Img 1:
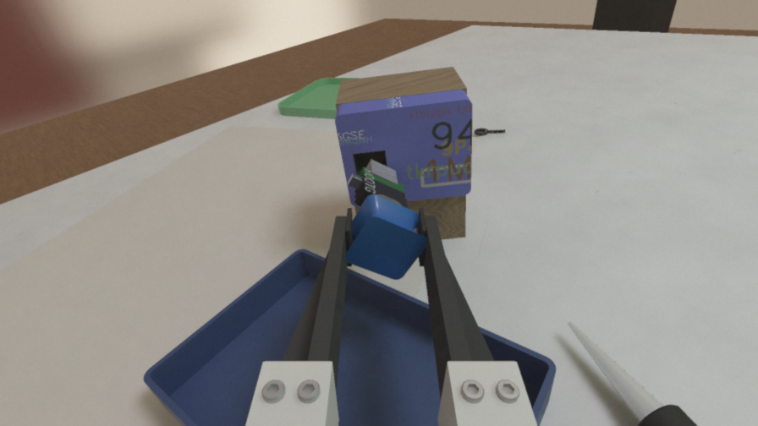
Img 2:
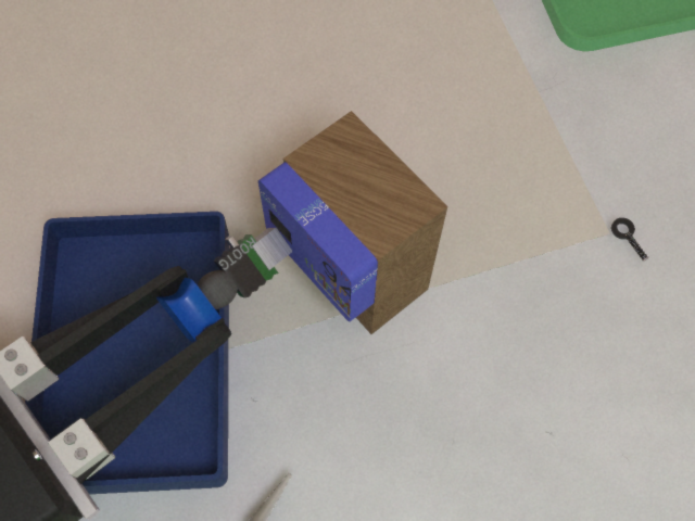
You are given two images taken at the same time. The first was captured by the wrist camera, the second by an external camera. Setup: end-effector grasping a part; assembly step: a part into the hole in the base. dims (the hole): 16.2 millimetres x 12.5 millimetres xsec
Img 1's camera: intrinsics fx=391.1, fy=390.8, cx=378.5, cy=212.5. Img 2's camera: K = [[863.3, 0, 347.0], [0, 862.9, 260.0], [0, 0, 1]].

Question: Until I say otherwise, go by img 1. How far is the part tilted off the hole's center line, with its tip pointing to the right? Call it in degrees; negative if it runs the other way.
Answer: -2
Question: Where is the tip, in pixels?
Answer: [378, 172]
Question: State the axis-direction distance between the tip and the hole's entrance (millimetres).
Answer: 3
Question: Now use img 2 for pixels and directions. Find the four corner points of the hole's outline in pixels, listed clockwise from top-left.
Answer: [269, 209], [290, 232], [291, 244], [270, 221]
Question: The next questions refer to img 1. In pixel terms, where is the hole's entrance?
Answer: [370, 163]
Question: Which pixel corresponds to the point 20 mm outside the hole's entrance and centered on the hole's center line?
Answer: [370, 183]
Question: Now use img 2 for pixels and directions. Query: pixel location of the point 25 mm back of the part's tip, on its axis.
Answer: [240, 270]
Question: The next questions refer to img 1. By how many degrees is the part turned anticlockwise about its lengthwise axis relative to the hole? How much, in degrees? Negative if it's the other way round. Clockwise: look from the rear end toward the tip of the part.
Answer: -35
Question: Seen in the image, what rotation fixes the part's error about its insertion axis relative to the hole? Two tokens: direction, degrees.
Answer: anticlockwise 35
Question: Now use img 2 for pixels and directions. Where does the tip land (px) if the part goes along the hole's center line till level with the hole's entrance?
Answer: [285, 235]
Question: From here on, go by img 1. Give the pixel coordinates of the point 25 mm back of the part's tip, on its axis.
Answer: [381, 198]
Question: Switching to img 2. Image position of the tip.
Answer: [281, 239]
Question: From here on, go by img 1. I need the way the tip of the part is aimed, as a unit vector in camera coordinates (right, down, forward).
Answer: [-0.05, -0.56, 0.82]
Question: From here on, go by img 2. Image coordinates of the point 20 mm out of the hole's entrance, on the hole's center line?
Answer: [247, 251]
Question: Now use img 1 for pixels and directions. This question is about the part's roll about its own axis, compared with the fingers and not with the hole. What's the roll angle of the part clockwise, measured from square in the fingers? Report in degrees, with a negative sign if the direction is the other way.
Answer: 28
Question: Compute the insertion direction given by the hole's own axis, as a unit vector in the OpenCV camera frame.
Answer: [-0.01, -0.57, 0.82]
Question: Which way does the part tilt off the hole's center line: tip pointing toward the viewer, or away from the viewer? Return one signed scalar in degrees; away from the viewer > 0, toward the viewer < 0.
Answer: 0
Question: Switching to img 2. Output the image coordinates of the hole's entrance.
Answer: [280, 226]
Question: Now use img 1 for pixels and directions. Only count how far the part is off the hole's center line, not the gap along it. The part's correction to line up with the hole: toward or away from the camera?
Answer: Toward
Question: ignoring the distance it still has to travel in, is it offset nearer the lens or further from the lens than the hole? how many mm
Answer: further from the lens, 4 mm
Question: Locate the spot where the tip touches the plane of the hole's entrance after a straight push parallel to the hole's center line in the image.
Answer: [378, 170]
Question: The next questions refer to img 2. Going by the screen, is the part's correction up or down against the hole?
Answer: The correction is up on the screen.
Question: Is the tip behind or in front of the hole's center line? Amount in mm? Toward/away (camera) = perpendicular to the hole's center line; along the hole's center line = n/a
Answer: 2 mm behind
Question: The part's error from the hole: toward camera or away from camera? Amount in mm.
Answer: Away from camera, 2 mm.
